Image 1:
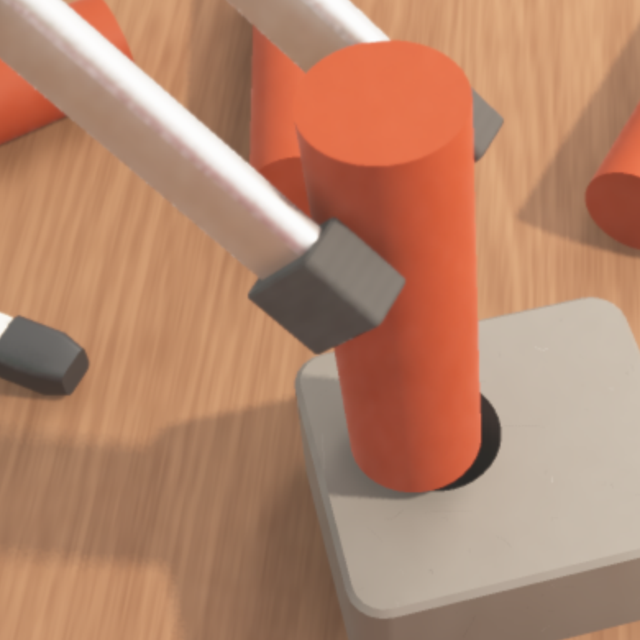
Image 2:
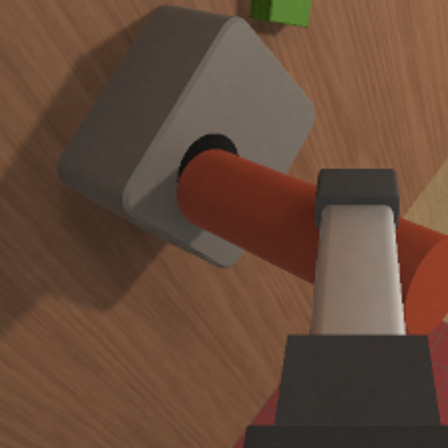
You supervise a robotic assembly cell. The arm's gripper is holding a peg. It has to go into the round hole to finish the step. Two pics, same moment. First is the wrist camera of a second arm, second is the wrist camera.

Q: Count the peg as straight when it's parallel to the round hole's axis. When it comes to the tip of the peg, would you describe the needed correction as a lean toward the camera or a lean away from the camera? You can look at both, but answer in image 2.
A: Toward
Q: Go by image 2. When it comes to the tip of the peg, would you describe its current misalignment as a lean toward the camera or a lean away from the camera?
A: Away
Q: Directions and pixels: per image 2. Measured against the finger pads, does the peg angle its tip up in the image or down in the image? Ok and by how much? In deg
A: Down, 1 deg
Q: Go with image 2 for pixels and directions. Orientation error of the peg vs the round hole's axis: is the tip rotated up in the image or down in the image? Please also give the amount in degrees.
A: Up, 2 deg
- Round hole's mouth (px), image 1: (435, 432)
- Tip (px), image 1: (415, 435)
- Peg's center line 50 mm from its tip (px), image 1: (399, 278)
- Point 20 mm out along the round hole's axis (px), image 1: (436, 380)
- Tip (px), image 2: (210, 188)
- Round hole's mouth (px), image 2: (209, 173)
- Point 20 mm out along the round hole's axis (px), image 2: (252, 189)
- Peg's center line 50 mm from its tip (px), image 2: (318, 235)
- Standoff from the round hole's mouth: 2.6 mm
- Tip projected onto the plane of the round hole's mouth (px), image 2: (205, 186)
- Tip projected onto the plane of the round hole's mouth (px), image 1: (415, 442)
